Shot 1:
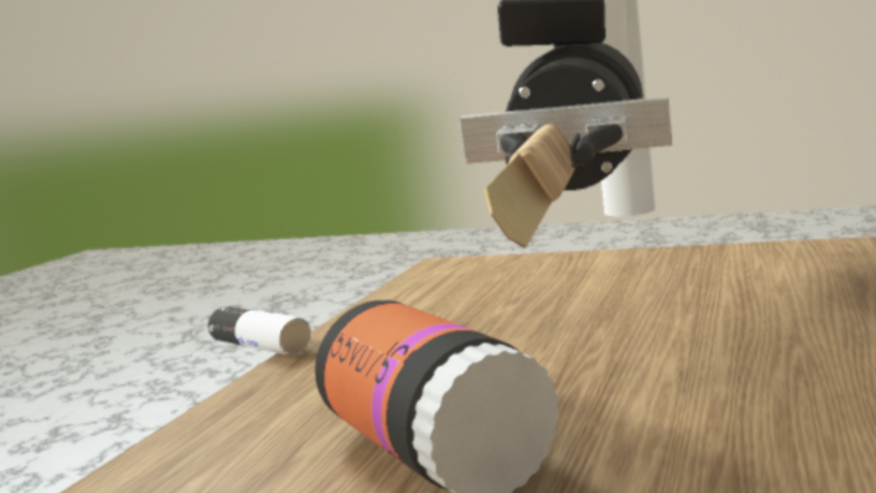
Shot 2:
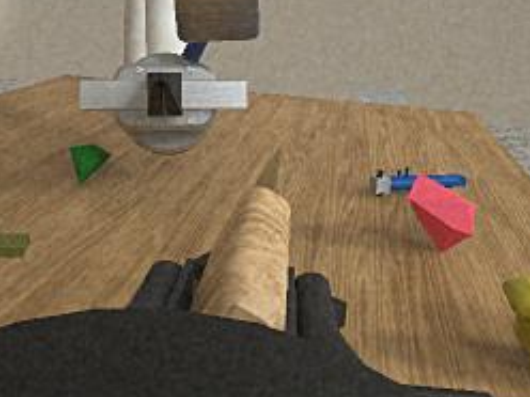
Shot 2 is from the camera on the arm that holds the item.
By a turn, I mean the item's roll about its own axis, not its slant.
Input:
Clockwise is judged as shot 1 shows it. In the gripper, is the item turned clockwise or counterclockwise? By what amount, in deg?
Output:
27.5° counterclockwise
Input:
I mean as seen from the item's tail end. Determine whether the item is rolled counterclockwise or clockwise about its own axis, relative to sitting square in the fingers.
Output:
Clockwise
